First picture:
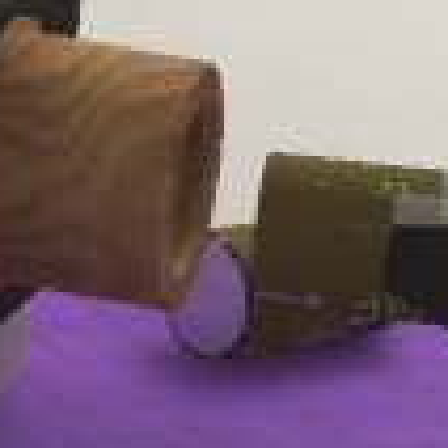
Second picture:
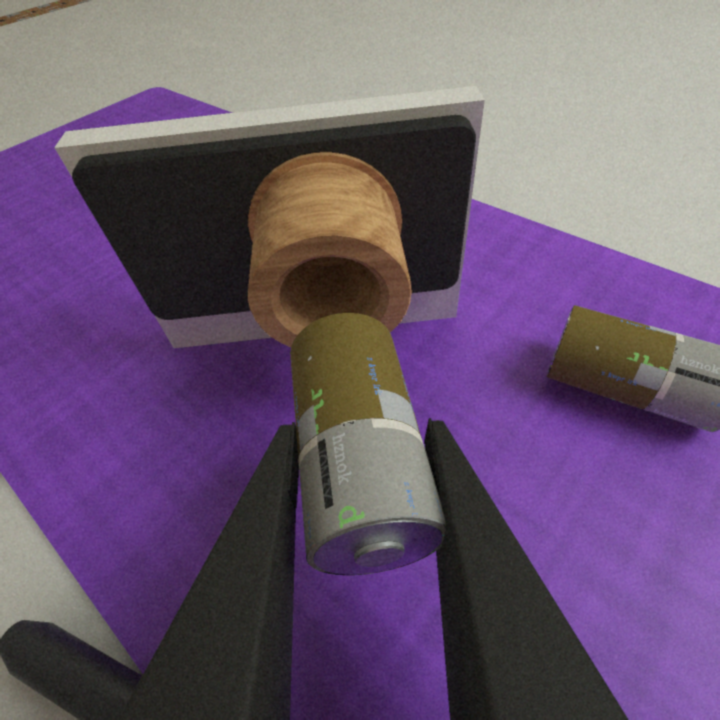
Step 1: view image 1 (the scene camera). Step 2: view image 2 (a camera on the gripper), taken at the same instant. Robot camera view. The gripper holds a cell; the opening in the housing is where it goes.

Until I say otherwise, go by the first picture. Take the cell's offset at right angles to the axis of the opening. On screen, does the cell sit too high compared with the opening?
No
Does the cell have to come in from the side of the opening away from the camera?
Yes
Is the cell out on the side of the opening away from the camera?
Yes
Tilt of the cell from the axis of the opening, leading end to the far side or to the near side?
Near side
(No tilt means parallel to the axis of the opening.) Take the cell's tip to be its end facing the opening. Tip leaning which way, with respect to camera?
Toward the camera.
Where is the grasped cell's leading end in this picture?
(261, 229)
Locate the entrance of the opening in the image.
(193, 188)
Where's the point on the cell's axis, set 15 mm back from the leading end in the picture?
(348, 238)
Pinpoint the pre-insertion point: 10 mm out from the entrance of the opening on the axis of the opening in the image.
(250, 198)
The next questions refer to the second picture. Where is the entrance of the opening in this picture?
(331, 302)
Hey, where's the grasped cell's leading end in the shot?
(342, 350)
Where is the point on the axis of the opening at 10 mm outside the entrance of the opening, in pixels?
(332, 330)
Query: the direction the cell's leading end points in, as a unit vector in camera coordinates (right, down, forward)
[-0.16, -0.73, 0.67]
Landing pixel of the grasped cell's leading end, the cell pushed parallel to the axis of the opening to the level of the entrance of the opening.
(339, 316)
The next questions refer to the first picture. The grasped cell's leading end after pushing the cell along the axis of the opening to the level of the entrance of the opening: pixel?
(192, 216)
